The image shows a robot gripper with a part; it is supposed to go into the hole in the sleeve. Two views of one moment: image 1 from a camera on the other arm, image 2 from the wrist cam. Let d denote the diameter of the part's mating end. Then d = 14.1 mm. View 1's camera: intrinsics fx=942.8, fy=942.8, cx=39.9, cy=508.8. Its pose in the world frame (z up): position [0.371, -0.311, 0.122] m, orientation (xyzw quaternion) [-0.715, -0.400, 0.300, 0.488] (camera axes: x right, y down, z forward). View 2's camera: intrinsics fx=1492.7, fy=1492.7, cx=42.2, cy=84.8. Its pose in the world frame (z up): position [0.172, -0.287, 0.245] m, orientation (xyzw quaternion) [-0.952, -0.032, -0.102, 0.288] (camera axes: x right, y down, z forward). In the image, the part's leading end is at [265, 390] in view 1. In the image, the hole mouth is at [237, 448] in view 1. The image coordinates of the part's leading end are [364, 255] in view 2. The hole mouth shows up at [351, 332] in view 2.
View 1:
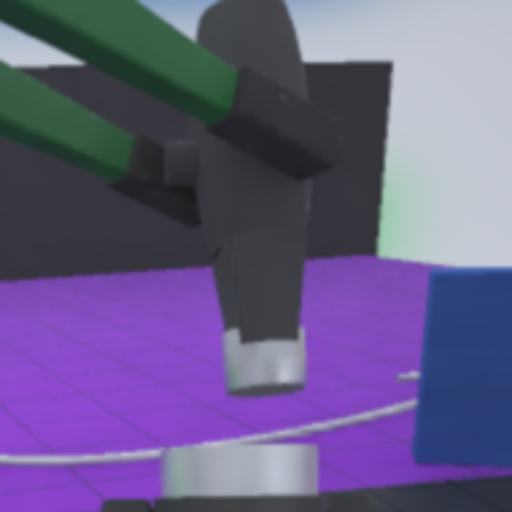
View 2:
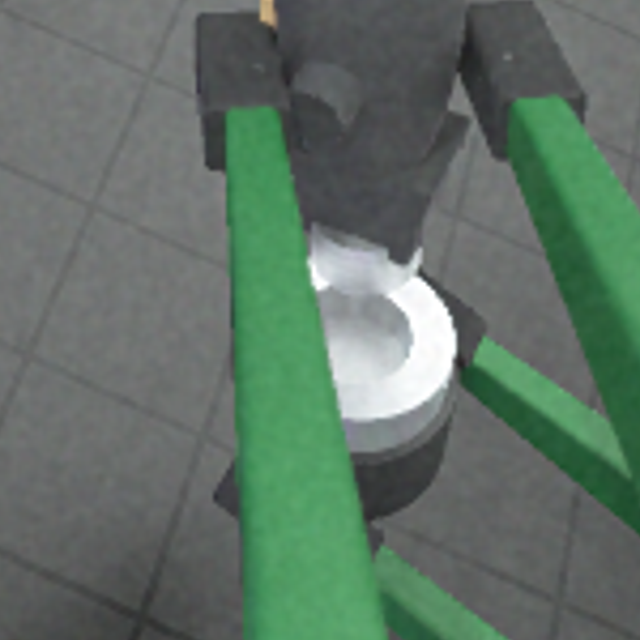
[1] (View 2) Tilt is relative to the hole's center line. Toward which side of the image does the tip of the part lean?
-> Right
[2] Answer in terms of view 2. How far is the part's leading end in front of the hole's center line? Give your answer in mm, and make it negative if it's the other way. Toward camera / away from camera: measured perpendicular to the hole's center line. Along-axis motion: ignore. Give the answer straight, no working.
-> -5.3
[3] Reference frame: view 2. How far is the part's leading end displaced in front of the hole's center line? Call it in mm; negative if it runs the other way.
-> -5.3
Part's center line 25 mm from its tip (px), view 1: [256, 249]
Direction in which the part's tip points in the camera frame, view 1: [0.05, 1.00, -0.05]
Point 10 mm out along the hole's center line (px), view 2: [357, 287]
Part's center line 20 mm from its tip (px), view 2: [366, 154]
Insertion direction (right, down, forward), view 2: [0.07, 0.70, 0.71]
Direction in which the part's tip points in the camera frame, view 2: [0.14, 0.69, 0.71]
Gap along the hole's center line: 10.1 mm
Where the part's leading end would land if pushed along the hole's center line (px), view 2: [358, 301]
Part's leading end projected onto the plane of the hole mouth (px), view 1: [266, 448]
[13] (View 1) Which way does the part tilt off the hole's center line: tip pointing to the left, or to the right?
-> Right
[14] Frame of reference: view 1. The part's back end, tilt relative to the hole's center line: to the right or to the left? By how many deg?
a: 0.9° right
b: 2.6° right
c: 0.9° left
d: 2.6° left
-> d
